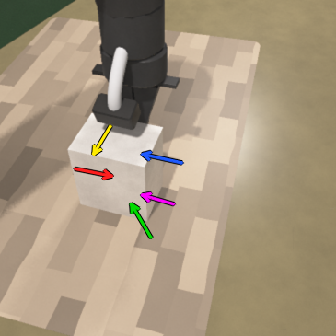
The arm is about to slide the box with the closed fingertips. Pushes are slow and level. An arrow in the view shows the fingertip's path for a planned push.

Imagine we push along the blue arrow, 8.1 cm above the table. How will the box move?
It slides along with almost no turn.
